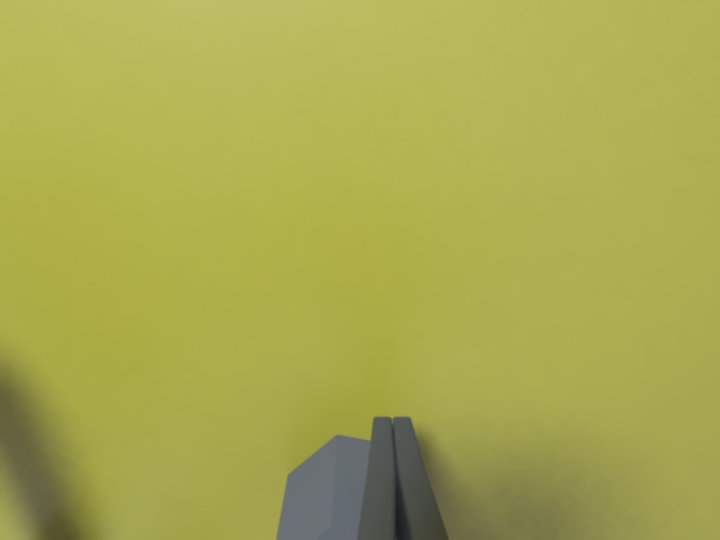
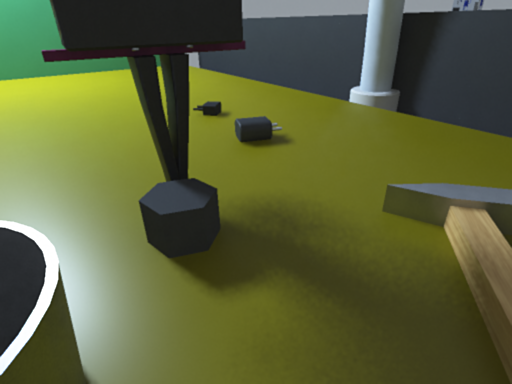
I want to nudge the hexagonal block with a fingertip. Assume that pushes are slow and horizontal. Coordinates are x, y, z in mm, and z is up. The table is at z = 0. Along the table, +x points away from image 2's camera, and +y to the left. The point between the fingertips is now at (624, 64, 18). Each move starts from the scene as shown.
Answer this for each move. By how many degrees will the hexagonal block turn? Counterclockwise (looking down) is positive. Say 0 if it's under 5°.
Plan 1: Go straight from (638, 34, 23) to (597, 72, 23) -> 46
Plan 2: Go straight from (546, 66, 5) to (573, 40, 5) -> 37
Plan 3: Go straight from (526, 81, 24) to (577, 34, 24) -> 47
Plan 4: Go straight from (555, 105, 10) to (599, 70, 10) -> -37
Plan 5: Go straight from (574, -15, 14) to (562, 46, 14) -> -38
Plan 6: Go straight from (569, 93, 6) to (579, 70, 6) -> 0
